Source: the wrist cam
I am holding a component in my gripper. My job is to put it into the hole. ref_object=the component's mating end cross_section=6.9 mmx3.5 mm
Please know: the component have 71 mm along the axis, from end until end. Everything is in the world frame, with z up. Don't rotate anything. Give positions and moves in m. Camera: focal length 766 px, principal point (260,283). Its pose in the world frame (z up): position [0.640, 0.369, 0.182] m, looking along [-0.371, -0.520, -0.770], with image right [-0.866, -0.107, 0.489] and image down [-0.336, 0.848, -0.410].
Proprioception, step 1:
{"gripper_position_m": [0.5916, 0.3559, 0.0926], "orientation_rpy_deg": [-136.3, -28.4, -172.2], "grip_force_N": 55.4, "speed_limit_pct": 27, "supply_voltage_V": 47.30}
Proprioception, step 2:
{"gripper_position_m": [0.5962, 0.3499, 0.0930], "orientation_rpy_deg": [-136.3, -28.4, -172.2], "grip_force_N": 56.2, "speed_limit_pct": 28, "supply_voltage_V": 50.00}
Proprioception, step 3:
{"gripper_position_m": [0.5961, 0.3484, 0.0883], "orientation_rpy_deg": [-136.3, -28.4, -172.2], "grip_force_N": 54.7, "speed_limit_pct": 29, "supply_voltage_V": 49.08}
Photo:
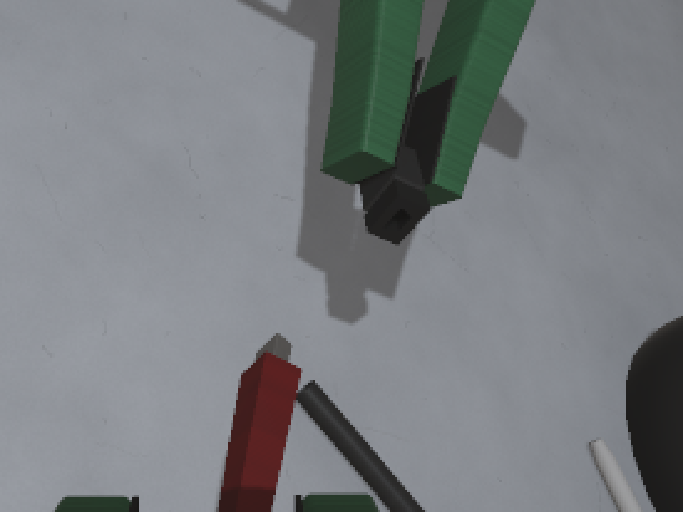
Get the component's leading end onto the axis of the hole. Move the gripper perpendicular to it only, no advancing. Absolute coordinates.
[0.5595, 0.3493, 0.0847]

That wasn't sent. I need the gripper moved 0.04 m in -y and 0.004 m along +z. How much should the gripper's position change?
[0.0000, -0.0400, 0.0040]
